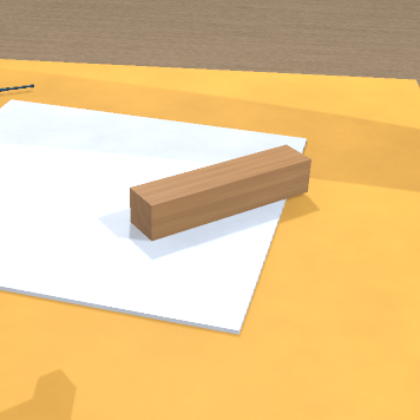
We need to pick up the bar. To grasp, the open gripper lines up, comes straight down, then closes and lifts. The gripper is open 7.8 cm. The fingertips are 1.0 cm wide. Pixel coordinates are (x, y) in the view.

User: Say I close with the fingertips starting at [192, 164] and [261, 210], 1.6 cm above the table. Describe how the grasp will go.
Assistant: It's held firmly, and lifts cleanly.
